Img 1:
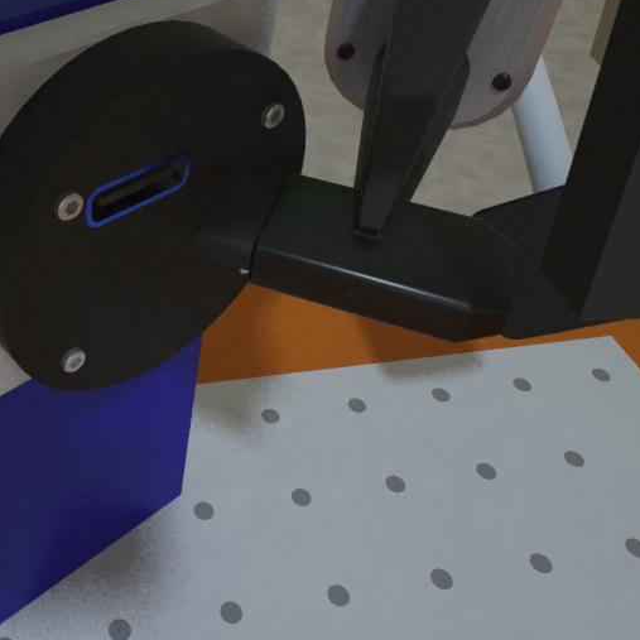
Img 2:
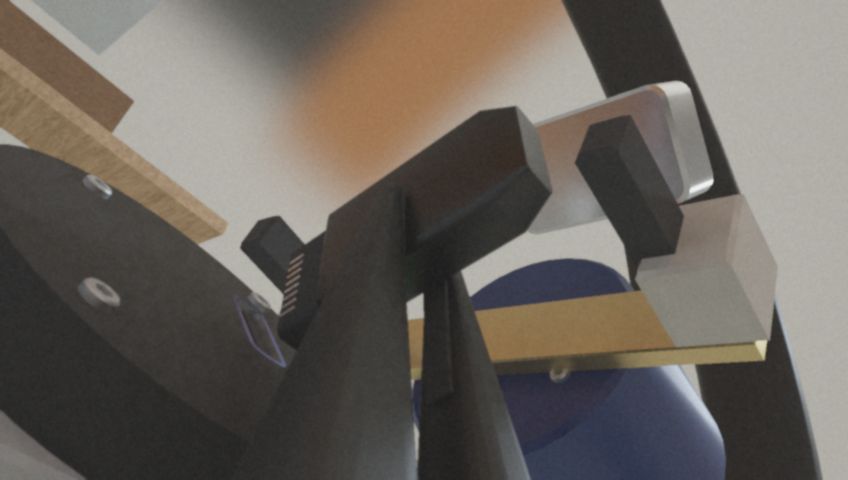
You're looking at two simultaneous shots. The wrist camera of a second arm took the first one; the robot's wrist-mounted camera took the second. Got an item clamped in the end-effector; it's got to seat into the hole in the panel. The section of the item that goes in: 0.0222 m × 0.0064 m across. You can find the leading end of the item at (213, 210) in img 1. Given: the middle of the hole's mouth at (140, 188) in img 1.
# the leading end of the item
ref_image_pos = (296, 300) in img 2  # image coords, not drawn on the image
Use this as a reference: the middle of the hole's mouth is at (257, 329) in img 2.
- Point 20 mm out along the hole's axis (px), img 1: (213, 245)
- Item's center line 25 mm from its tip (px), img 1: (348, 246)
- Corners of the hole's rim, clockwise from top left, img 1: (91, 195), (186, 153), (184, 182), (91, 225)
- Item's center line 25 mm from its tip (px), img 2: (402, 231)
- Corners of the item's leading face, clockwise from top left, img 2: (291, 249), (314, 268), (301, 356), (274, 336)
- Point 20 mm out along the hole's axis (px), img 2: (327, 251)
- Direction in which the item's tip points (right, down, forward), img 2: [-0.78, 0.49, 0.40]
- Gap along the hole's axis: 11 mm
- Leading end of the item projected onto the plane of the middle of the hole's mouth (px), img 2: (256, 343)
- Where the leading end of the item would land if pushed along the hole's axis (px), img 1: (175, 182)

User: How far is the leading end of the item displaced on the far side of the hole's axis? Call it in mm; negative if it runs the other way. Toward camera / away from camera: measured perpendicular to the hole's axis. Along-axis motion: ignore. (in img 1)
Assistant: 8

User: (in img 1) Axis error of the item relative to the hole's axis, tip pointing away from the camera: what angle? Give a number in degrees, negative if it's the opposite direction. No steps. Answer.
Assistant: -20

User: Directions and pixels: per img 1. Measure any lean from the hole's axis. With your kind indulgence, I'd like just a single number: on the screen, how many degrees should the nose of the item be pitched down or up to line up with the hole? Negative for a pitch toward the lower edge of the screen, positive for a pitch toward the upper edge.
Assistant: +21°
